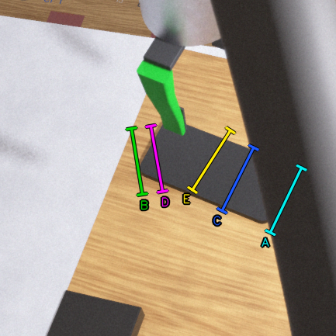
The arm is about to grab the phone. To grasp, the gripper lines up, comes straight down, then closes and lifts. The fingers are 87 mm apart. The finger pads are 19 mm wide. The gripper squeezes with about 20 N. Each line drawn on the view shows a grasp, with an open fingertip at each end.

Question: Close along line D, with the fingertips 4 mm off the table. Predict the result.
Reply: It slips out as the fingers close.
